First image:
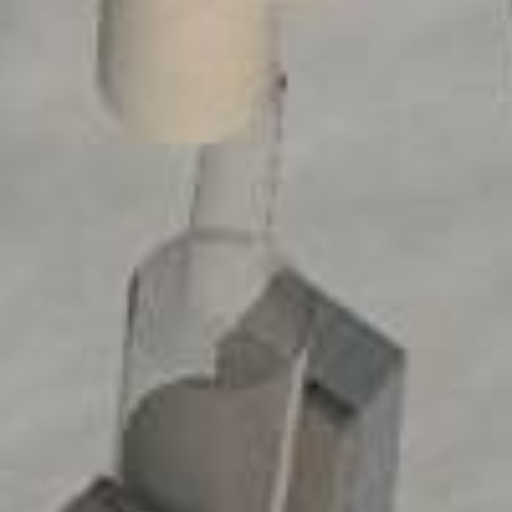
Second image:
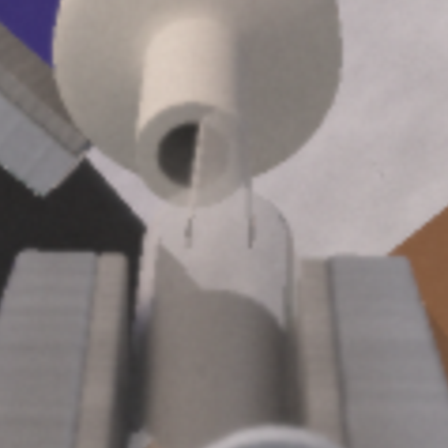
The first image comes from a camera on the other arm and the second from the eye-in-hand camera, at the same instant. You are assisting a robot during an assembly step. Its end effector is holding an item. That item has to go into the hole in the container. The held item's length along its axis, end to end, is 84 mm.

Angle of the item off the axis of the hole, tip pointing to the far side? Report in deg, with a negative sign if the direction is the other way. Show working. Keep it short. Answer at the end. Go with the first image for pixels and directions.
Tip at (249, 79)
30 mm back along its center line: (213, 360)
If it were straight, that would be at (220, 359)
The difference has a component of 1.6 px to the near side
At about 12.81 px/mm, that's 1.6 / 12.81 = 0.1 mm
Its back end leans asin(0.1 / 30) = 0° that way
Answer: 0
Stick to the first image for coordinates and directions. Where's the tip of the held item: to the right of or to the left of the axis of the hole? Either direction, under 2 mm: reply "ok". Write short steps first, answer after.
Tip at (249, 79), hole at (184, 72)
Gap along the axis ≈ 1.0 mm
Pushed straight in, it lands at (250, 69)
Its miss has a component of 65.6 px right
Scale that way ≈ 15.78 px/mm
Offset = 65.6 / 15.78 = 4.2 mm
Answer: Right
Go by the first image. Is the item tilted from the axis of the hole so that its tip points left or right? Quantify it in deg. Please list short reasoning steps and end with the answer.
Tip at (249, 79)
30 mm back along its center line: (213, 360)
If it were straight, that would be at (220, 359)
The difference has a component of 6.6 px left
At about 14.37 px/mm, that's 6.6 / 14.37 = 0.5 mm
Its back end leans asin(0.5 / 30) = 1° that way, so its tip points right
Answer: Right, 1 deg
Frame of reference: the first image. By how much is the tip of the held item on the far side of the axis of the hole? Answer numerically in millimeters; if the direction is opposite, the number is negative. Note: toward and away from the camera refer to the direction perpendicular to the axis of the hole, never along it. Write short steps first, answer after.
The first image: tip at (249, 79), hole at (184, 72)
The second image: tip at (224, 131), hole at (192, 155)
Let g be the gap along the axis, d the offset away from the first image's camera, and s the offset to the right in the first image
s ≈ 4.2 mm
In the first image it looks 0.1 mm out along the axis: 0.63 g - 0.78 d + 0.01 s = 0.1
In the second image it looks -2.4 mm out along the axis: 0.42 g + 0.48 d - 0.77 s = -2.4
Solving: g = 1.1 mm, d = 0.8 mm
Answer: 0.8
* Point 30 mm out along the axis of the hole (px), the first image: (160, 354)
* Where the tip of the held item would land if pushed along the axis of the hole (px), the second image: (224, 127)
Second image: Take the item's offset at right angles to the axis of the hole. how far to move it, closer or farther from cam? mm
farther, 3.1 mm
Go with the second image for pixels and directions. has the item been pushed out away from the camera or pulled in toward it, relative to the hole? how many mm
pulled in toward the camera, 3.1 mm
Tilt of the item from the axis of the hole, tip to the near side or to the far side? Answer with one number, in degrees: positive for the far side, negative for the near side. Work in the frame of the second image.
-1
